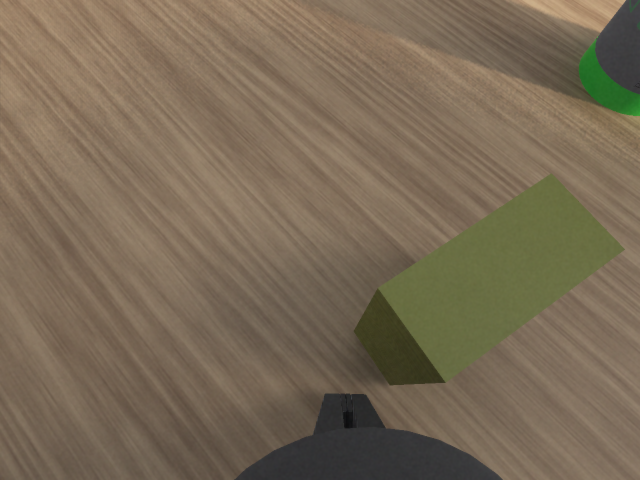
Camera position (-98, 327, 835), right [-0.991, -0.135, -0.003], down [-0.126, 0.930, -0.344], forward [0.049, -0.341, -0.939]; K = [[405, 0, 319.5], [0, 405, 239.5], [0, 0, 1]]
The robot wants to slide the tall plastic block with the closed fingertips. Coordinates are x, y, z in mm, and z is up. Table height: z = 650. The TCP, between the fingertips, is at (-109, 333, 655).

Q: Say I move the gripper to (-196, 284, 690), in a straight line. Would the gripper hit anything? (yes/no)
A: yes

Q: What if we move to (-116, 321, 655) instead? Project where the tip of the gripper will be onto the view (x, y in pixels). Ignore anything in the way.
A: (364, 379)
